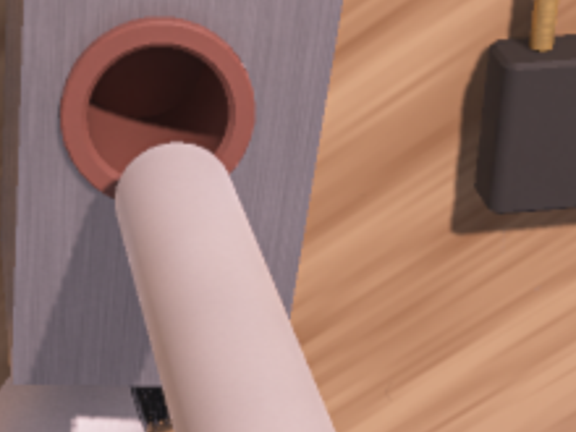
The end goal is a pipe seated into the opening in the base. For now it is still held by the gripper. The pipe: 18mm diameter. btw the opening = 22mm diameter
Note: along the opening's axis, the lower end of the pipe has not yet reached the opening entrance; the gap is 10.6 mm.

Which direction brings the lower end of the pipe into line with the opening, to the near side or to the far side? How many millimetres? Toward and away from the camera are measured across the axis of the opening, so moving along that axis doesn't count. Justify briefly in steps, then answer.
Tip at [174, 199], opening at [159, 119]
Gap along the axis ≈ 10.6 mm
Pushed straight in, it lands at [165, 168]
Its miss has a component of 49.1 px to the far side
Scale that way ≈ 6.02 px/mm
Offset = 49.1 / 6.02 = 8.2 mm
=> 8.2 mm to the near side

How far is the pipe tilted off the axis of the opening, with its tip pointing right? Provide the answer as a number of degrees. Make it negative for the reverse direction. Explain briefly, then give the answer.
Tip at [174, 199]
50 mm back along its center line: [233, 375]
If it were straight, that would be at [224, 380]
The difference has a component of 10.8 px right
At about 7.99 px/mm, that's 10.8 / 7.99 = 1.4 mm
Its rear end leans asin(1.4 / 50) = 2° that way, so its tip points left
=> -2

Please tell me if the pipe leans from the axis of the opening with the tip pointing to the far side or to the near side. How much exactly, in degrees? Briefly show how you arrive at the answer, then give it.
Tip at [174, 199]
50 mm back along its center line: [233, 375]
If it were straight, that would be at [224, 380]
The difference has a component of 2.8 px to the near side
At about 6.61 px/mm, that's 2.8 / 6.61 = 0.4 mm
Its rear end leans asin(0.4 / 50) = 0° that way
=> 0°
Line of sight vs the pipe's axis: 27°
